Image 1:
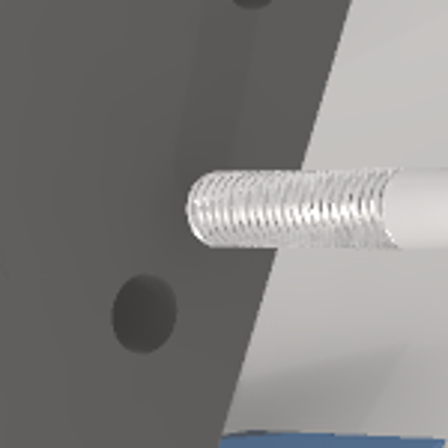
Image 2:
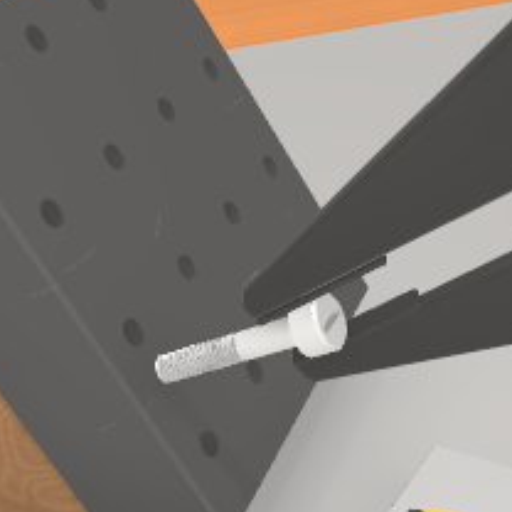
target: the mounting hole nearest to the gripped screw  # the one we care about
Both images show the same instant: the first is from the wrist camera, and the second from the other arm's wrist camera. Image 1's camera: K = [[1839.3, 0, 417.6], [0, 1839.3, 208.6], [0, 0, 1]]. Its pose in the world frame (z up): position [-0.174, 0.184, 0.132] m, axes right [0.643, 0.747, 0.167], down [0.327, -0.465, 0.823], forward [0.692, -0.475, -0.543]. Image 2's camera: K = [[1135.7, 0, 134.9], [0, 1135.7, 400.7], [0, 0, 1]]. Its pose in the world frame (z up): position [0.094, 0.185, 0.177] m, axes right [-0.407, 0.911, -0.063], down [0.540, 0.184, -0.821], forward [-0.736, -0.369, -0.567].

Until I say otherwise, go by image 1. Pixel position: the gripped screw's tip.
[212, 209]
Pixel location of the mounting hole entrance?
[145, 313]
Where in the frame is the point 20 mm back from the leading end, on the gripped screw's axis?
[404, 209]
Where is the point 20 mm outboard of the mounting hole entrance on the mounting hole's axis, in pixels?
[318, 341]
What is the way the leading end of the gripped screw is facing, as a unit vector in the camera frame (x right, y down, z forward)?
[-0.76, 0.00, 0.65]
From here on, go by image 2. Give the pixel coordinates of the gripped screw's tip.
[163, 369]
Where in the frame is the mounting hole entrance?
[133, 332]
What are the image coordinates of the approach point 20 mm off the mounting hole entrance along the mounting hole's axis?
[208, 298]
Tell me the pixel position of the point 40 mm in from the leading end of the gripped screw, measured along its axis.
[331, 320]
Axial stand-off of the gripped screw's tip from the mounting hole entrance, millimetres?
2 mm
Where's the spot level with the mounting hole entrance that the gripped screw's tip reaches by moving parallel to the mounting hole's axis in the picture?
[155, 372]
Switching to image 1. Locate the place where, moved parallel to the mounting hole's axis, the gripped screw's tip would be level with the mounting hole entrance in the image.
[194, 207]
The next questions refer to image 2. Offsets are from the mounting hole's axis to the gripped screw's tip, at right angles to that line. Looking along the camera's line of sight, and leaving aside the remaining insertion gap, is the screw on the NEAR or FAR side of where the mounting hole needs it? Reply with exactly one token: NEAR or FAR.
FAR
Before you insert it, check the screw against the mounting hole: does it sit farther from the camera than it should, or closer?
Farther
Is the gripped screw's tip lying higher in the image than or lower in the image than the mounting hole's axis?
Lower
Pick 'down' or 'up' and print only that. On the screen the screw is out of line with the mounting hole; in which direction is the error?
down
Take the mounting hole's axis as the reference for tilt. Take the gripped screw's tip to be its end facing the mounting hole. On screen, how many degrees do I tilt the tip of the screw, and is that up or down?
5.0°, down
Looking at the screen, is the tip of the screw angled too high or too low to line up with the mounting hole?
Too high
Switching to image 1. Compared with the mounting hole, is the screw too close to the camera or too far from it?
Too far
